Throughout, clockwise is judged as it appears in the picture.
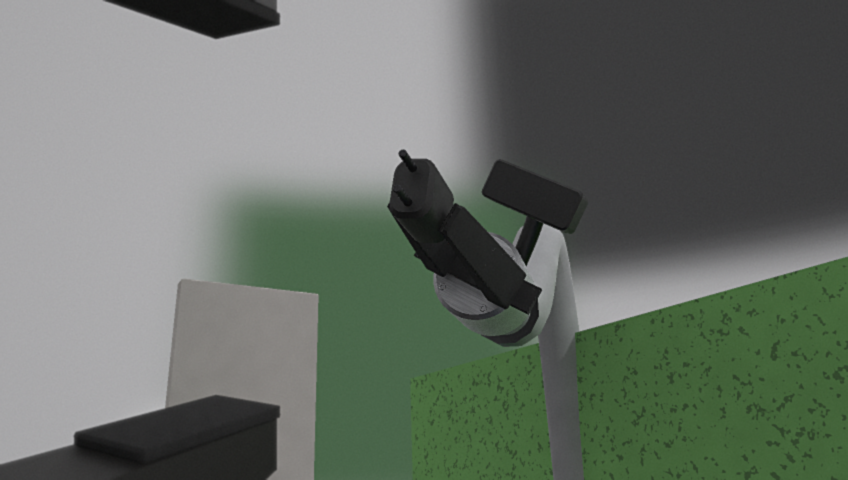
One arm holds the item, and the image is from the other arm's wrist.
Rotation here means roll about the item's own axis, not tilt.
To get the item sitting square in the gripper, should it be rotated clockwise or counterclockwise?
Clockwise
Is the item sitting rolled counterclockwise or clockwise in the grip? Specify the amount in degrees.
25° counterclockwise
